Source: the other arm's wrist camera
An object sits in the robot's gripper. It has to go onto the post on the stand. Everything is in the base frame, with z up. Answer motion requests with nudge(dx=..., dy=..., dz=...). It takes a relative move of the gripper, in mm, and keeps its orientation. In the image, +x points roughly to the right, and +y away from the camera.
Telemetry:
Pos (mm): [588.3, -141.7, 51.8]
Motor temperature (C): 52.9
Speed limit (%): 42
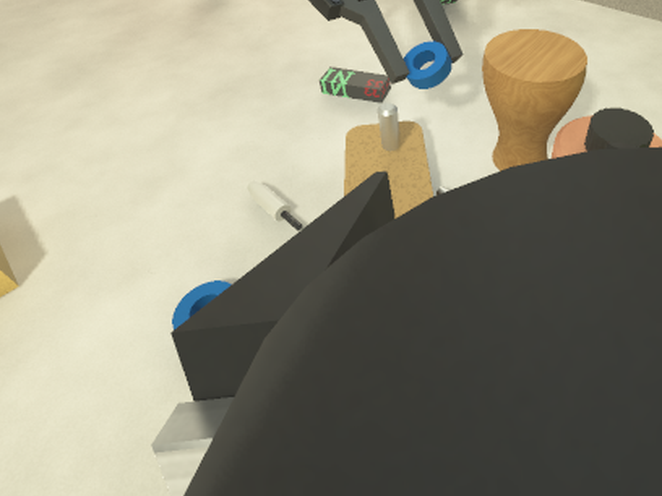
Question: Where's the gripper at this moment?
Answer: [588.3, -141.7, 51.8]
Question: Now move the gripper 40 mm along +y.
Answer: nudge(dx=0.0, dy=40.0, dz=0.0)
